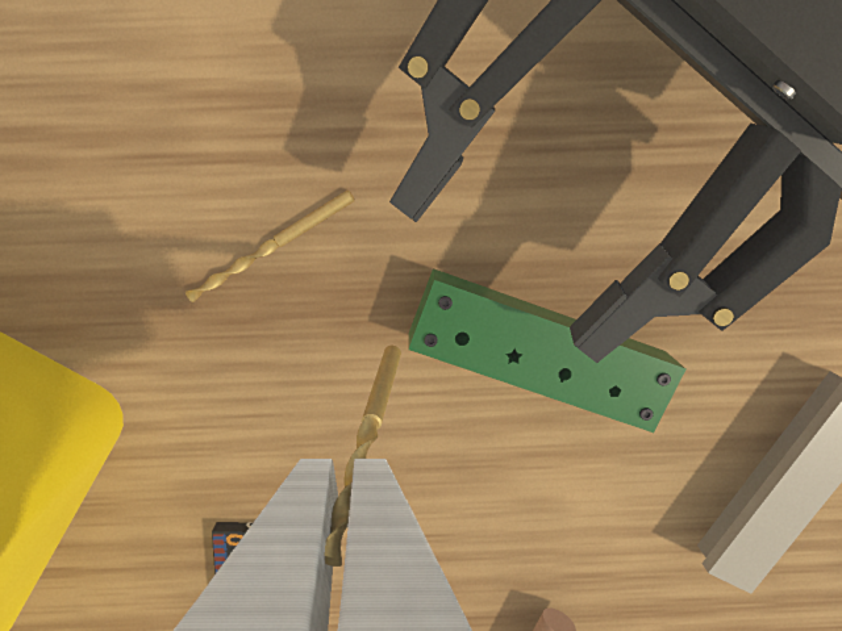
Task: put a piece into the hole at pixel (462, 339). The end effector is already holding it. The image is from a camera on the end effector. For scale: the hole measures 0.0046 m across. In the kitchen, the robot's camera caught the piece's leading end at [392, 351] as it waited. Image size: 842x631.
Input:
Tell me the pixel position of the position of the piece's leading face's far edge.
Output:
[393, 357]
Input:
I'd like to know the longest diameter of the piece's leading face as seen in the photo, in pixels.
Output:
14 px
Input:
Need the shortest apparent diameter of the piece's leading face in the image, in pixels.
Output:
12 px
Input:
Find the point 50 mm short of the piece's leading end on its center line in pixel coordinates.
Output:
[347, 499]
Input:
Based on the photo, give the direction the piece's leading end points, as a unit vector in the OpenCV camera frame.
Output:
[0.12, -0.46, 0.88]
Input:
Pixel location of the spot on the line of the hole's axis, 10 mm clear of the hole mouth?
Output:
[464, 349]
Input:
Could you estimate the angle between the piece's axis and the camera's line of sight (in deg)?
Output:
33 deg
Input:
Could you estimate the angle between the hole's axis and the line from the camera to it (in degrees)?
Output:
19 deg
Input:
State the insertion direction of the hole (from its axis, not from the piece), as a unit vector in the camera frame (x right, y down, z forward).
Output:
[-0.01, -0.28, 0.96]
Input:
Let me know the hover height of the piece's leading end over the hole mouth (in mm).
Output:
39.6 mm
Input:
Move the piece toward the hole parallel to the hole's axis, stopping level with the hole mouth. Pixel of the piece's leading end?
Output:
[397, 308]
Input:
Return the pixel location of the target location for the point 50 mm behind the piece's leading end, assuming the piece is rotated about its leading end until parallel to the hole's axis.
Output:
[383, 451]
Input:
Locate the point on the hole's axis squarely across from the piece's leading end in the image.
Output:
[474, 388]
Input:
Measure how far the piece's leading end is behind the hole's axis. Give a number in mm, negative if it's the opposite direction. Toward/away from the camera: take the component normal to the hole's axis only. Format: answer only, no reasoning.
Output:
-11.6
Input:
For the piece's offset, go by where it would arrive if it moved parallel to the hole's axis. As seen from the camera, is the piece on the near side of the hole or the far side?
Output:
near
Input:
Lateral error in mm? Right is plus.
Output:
-19.2 mm
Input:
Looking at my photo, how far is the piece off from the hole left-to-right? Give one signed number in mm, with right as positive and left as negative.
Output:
-19.2 mm
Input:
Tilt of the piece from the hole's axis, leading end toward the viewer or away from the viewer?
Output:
Toward
